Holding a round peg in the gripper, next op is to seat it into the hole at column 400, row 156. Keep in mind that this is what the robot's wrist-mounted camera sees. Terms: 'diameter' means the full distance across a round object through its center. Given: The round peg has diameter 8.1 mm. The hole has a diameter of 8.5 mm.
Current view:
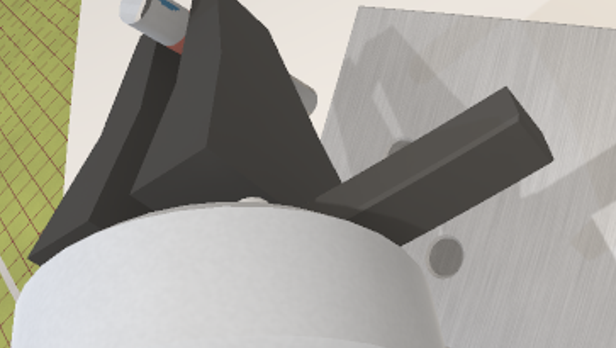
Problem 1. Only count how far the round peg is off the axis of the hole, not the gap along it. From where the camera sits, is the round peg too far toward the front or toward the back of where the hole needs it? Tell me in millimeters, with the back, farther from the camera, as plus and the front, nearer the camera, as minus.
+16.7 mm
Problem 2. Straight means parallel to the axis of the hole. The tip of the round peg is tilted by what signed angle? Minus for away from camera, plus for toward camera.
-6.2°
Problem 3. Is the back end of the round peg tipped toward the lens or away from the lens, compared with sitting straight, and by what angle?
Toward the lens, 6.2°
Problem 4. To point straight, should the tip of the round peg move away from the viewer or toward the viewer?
toward
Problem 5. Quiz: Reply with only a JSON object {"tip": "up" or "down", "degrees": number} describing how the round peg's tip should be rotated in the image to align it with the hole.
{"tip": "up", "degrees": 5.3}
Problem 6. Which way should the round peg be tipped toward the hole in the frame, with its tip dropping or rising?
rising
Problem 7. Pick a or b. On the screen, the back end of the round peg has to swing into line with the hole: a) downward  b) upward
a
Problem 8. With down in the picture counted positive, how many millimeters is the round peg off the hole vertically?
-3.4 mm
